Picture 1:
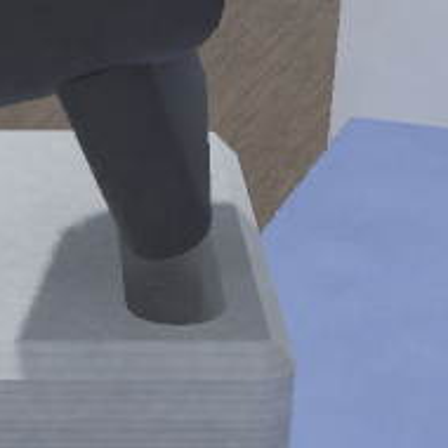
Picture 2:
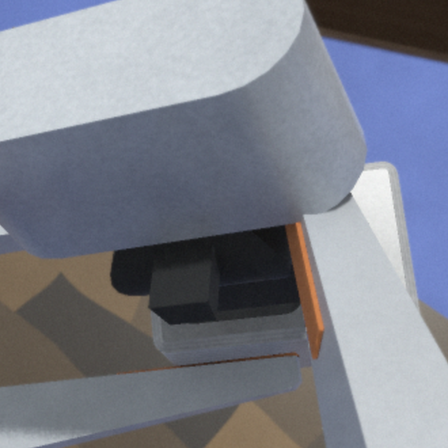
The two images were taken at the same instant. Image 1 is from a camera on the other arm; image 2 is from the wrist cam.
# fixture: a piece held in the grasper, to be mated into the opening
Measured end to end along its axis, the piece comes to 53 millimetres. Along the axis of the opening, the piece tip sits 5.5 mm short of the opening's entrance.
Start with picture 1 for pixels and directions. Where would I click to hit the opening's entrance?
(168, 260)
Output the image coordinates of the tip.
(169, 162)
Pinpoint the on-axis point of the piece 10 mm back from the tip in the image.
(116, 33)
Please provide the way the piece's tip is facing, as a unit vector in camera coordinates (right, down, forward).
[0.37, 0.61, 0.71]
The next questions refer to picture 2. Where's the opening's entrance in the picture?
(237, 299)
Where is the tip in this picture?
(254, 291)
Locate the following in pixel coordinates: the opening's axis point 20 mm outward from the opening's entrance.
(231, 275)
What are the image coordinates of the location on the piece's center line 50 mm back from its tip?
(102, 78)
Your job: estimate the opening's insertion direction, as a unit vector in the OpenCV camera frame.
[0.15, 0.24, 0.96]
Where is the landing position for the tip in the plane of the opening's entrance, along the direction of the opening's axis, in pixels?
(255, 297)
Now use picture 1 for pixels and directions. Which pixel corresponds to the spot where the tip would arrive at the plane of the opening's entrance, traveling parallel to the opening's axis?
(165, 244)
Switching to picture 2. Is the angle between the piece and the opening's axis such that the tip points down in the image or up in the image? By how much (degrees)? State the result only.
Down, 20°
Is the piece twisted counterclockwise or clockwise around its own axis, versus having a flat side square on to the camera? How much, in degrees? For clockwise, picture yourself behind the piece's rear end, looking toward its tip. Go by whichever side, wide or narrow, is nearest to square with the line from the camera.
Clockwise, 33°
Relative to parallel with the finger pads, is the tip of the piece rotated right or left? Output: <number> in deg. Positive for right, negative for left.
+27
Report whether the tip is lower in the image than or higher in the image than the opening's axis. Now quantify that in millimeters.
Higher, 0.2 mm
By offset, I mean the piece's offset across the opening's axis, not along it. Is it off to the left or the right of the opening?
right
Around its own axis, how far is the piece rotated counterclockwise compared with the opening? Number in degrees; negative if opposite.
-6
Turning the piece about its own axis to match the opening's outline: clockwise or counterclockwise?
Counterclockwise
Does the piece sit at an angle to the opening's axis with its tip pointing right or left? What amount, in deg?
Right, 18°
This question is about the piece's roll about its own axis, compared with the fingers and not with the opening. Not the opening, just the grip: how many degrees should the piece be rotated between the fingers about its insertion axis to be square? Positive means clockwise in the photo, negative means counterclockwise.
-8°
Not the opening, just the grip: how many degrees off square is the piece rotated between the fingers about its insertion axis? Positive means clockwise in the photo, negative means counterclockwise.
8°
